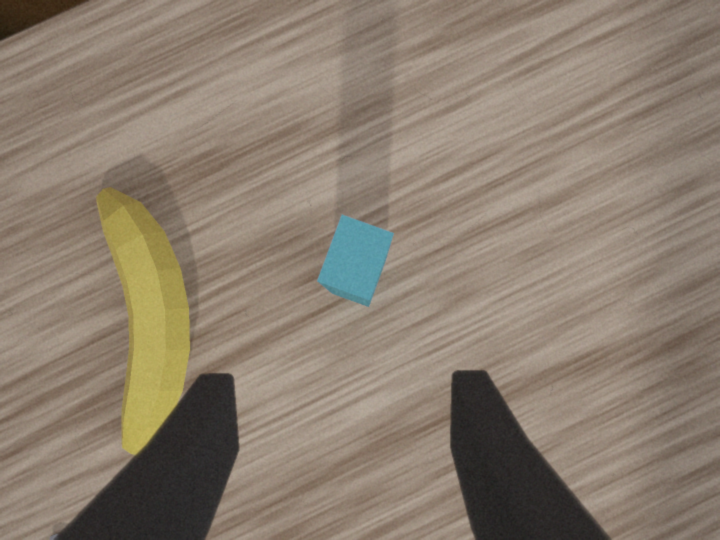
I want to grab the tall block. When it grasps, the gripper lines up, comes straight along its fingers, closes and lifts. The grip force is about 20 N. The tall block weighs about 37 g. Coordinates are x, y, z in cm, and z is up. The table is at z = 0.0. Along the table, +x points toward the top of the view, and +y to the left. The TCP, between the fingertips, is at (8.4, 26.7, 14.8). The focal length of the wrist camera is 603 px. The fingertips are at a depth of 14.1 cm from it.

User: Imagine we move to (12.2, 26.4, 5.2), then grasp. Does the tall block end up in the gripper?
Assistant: Yes.

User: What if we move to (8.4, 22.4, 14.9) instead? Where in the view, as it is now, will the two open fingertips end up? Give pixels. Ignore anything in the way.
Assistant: (421, 415) and (638, 412)

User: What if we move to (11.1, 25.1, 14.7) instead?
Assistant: (306, 297) and (515, 294)

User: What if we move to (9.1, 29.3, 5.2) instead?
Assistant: (222, 359) and (348, 357)

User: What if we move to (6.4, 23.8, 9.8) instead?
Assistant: (362, 454) and (521, 453)
